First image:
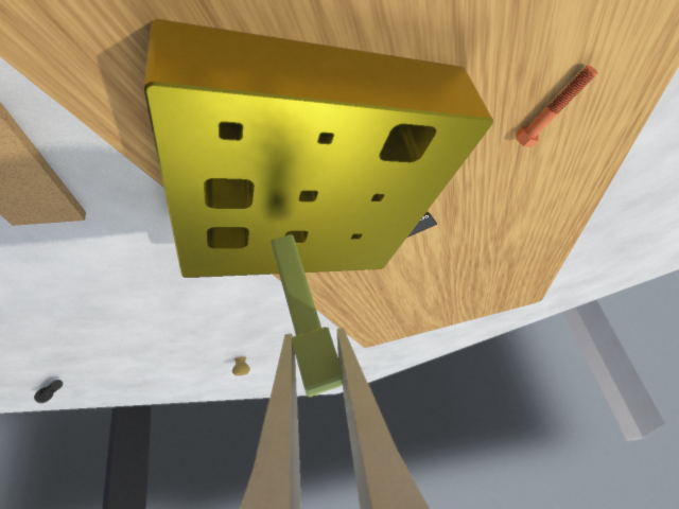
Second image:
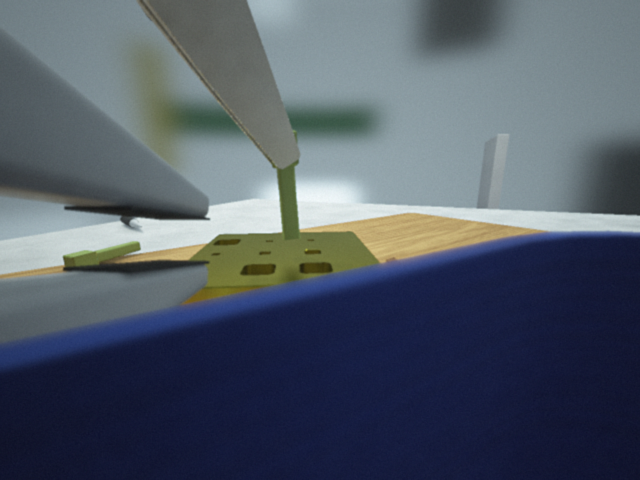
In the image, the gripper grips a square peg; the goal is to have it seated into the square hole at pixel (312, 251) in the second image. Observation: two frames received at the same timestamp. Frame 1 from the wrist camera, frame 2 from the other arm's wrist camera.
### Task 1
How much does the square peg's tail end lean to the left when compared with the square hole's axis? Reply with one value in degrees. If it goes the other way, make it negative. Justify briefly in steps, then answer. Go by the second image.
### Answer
Leading end at [291, 238]
30 mm back along its center line: [287, 188]
If it were straight, that would be at [289, 188]
The difference has a component of 3.0 px to the left
At about 1.72 px/mm, that's 3.0 / 1.72 = 1.7 mm
Its tail end leans asin(1.7 / 30) = 3° that way, so its leading end points to the right
Final answer: +3
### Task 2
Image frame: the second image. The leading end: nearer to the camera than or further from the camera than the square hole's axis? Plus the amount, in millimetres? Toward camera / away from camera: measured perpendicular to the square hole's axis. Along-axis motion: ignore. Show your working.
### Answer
The second image: leading end at [291, 238], square hole at [312, 251]
The first image: leading end at [282, 243], square hole at [295, 237]
Let g be the gap along the axis, d the offset away from the second image's camera, and s the offset to the right in the second image
s ≈ -13.2 mm
In the second image it looks 8.1 mm out along the axis: 0.96 g + 0.28 d + 0.01 s = 8.1
In the first image it looks -5.8 mm across the axis (right is positive): 0.97 d - 0.25 s = -5.8
Solving: g = 11.3 mm, d = -9.4 mm
Final answer: 9.4 mm nearer
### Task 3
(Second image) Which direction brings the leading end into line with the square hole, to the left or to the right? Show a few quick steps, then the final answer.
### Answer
Leading end at [291, 238], square hole at [312, 251]
Gap along the axis ≈ 11.4 mm
Pushed straight in, it lands at [291, 256]
Its miss has a component of 21.0 px to the left
Scale that way ≈ 1.59 px/mm
Offset = 21.0 / 1.59 = 13.2 mm
Final answer: Right
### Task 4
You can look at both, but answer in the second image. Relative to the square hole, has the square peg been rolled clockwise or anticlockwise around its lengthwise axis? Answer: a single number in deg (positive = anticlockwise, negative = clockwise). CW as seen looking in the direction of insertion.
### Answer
+14
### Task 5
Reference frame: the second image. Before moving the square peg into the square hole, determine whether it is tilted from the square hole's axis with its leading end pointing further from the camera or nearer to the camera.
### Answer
Nearer
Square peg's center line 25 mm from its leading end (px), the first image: [298, 295]
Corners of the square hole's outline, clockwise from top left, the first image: [286, 231], [308, 231], [304, 243], [283, 243]
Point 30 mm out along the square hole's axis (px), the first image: [304, 295]
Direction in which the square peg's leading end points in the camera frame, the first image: [-0.31, -0.82, 0.48]
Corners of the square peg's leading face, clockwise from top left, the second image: [282, 238], [297, 236], [301, 238], [285, 240]
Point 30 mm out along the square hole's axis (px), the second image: [312, 205]
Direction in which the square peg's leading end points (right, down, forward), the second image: [0.07, 0.99, 0.13]
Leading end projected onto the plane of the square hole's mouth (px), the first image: [279, 221]
